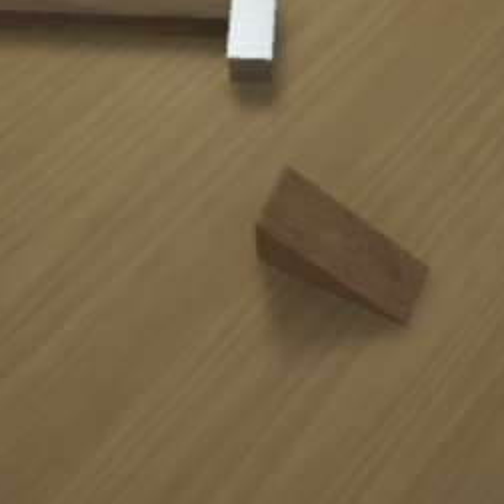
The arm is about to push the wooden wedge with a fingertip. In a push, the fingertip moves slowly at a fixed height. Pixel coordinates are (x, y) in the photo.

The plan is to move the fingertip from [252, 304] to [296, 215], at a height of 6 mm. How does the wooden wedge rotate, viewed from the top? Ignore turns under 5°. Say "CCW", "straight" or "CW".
CW

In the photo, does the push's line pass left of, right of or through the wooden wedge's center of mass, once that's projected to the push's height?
Left of it

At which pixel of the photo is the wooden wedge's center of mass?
[323, 244]

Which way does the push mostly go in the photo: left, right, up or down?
up
